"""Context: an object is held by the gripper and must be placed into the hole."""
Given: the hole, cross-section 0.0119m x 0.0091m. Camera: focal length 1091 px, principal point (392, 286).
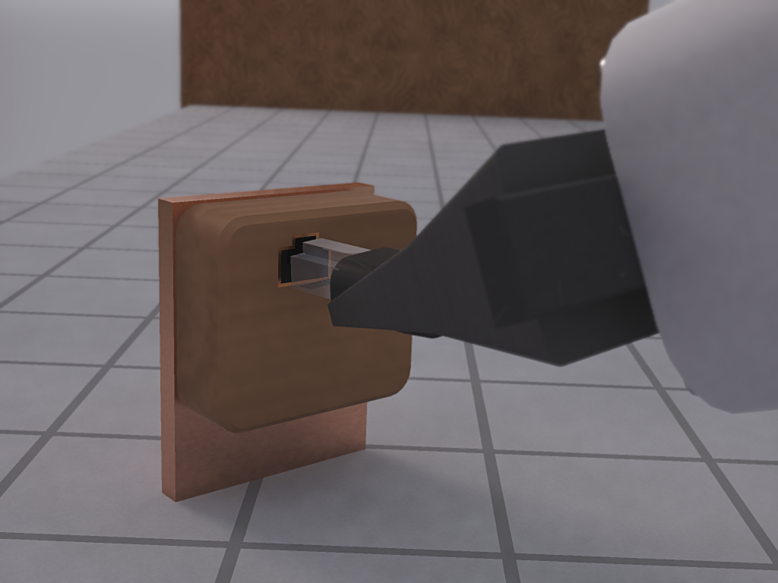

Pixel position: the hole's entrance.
(305, 263)
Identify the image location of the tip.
(311, 266)
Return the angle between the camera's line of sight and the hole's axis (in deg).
38°
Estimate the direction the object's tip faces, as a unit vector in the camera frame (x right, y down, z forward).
[-0.72, -0.19, 0.67]
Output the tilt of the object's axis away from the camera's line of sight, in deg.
43°
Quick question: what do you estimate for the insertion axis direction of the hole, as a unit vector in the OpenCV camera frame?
[-0.64, -0.20, 0.74]
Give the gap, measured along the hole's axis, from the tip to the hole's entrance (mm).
2.3 mm
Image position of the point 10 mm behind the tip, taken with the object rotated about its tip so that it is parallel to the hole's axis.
(341, 275)
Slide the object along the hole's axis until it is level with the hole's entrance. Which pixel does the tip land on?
(305, 264)
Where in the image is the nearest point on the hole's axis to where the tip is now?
(311, 265)
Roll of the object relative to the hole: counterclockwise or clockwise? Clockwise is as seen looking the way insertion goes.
Counterclockwise
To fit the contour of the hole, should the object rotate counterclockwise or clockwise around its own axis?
Clockwise
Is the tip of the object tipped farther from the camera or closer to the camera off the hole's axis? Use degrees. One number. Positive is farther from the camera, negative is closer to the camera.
-5
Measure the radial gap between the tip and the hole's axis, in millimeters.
0.1 mm
